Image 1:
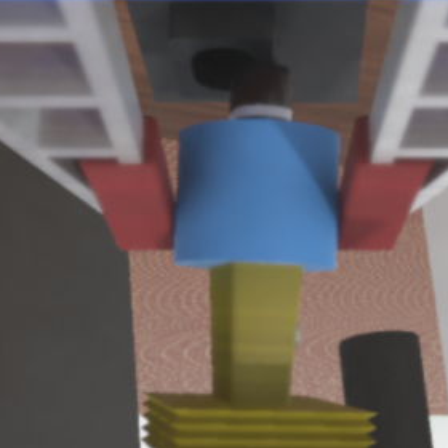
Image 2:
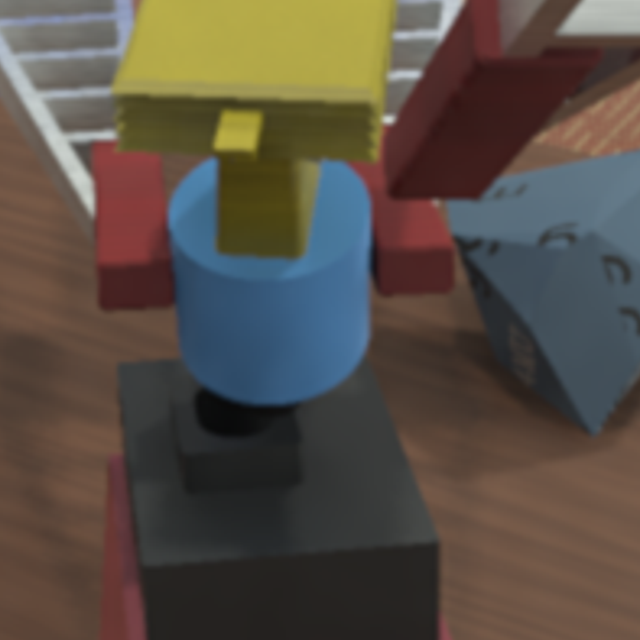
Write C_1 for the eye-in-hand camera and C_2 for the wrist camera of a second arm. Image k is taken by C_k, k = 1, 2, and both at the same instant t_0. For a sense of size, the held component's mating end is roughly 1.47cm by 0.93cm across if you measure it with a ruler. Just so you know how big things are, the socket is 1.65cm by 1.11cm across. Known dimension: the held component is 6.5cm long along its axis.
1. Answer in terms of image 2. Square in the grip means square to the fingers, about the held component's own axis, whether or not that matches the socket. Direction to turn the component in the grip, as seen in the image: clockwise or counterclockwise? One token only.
counterclockwise

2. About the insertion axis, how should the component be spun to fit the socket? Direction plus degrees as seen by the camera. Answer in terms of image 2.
CCW 15°

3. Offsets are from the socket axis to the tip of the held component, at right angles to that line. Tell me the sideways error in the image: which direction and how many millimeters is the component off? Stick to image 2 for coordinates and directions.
Right, 6.1 mm

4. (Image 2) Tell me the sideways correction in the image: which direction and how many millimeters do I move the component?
Left, 6.1 mm

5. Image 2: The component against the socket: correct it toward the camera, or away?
toward the camera

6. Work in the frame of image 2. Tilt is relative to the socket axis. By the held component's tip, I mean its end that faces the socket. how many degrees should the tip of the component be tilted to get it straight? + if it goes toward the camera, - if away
+13°
